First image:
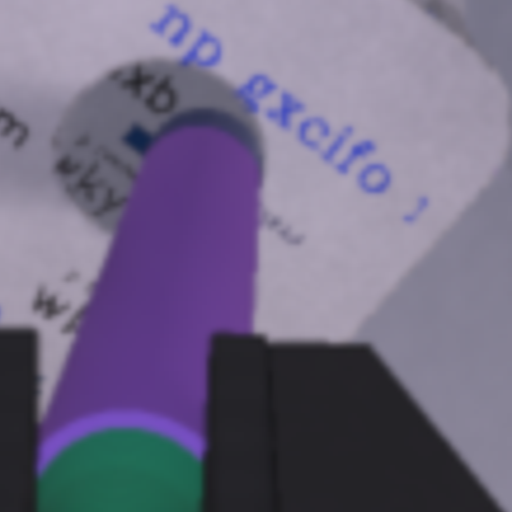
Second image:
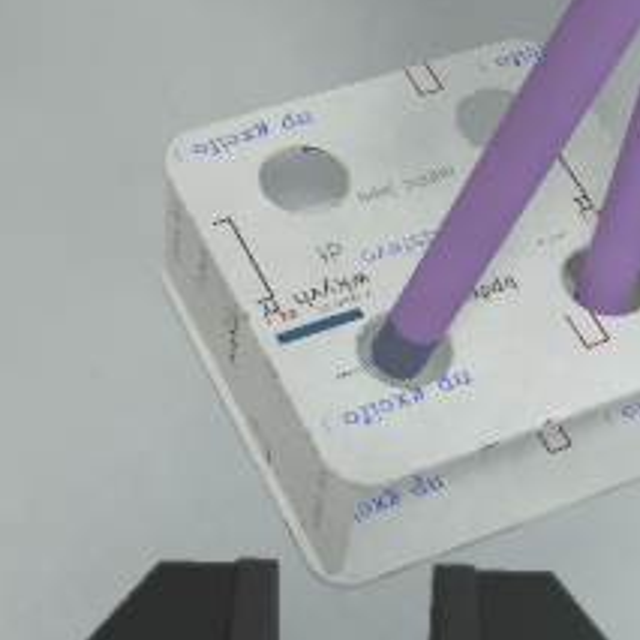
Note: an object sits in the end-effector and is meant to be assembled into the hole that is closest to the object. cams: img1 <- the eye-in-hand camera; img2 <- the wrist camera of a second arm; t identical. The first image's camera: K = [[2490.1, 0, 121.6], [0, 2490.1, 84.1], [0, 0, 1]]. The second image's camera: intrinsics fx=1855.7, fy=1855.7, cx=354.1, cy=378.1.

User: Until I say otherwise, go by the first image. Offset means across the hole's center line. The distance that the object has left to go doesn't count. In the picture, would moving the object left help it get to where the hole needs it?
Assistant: Yes
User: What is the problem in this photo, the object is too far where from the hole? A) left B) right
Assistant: B
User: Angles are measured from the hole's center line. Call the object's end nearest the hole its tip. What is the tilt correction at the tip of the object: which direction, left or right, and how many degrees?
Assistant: Left, 3°
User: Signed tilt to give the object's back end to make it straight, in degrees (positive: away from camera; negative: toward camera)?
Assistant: +12°
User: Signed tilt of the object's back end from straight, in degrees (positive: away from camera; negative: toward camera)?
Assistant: -12°
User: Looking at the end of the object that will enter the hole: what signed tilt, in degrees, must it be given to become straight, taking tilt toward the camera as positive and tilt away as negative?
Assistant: 12°
